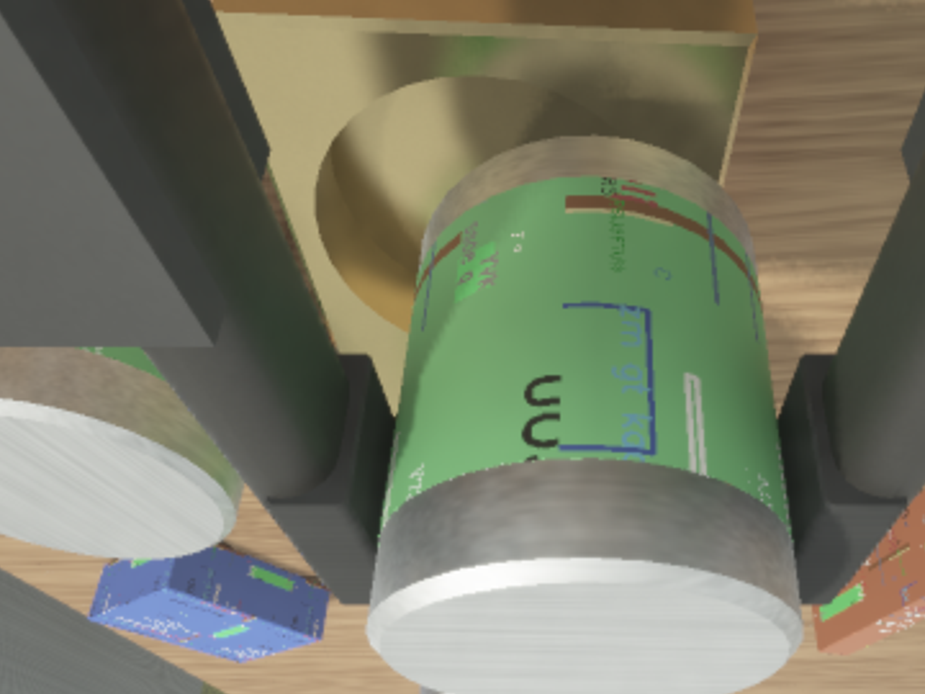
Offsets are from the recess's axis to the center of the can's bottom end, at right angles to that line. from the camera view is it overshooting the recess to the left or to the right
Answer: to the right
